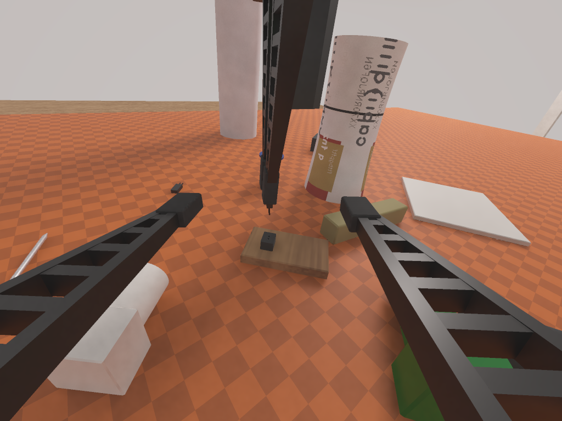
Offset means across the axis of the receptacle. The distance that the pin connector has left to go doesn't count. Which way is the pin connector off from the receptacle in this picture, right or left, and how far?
Left, 1 mm

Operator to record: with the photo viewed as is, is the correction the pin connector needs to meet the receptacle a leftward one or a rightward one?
Rightward
